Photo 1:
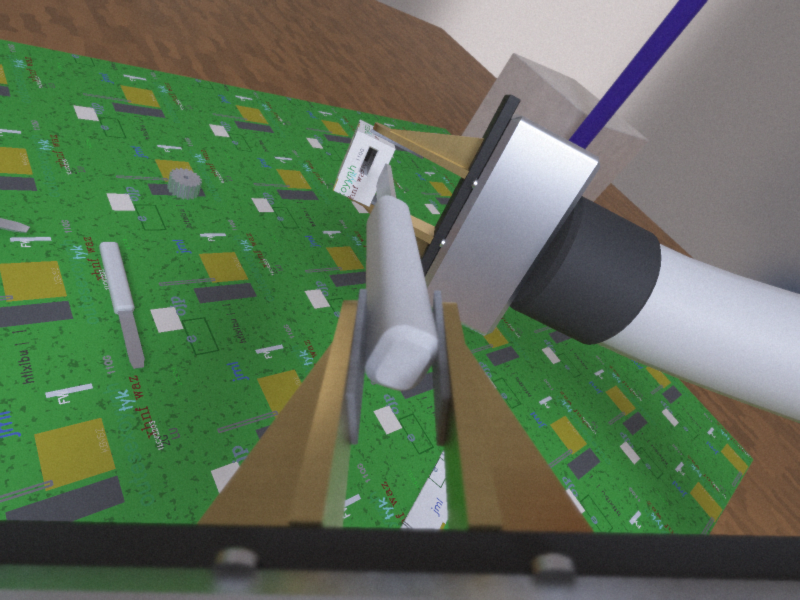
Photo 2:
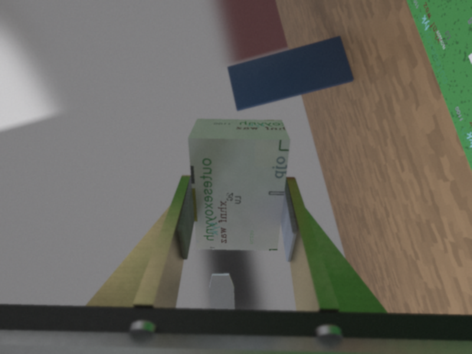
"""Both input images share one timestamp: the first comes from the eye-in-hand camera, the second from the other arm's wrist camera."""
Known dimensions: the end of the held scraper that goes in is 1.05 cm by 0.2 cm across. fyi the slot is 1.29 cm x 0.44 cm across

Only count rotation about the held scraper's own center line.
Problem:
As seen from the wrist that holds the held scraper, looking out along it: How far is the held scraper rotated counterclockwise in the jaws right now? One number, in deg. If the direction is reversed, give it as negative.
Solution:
-25.9

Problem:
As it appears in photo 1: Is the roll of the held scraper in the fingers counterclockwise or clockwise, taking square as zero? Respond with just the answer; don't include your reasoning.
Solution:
Clockwise

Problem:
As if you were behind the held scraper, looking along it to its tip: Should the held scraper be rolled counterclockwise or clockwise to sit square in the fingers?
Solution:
Counterclockwise
